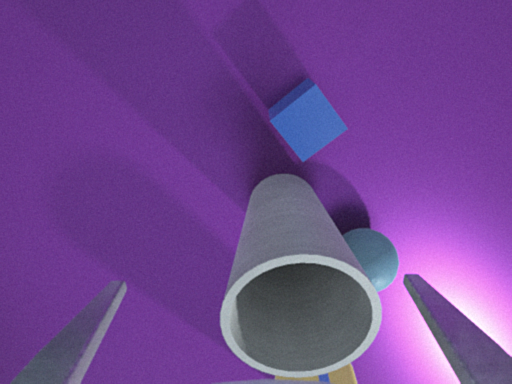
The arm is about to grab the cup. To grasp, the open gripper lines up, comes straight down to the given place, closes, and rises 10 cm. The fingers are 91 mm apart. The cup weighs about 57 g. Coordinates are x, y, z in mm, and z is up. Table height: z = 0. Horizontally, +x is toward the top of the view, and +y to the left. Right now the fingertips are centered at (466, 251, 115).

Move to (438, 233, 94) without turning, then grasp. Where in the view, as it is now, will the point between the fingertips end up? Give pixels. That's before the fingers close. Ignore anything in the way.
(305, 303)

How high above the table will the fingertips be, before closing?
94 mm

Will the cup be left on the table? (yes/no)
no

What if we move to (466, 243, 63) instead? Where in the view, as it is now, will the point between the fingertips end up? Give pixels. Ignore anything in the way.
(278, 209)

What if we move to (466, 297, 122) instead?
(116, 297)

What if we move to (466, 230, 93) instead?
(316, 244)

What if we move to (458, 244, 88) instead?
(280, 255)
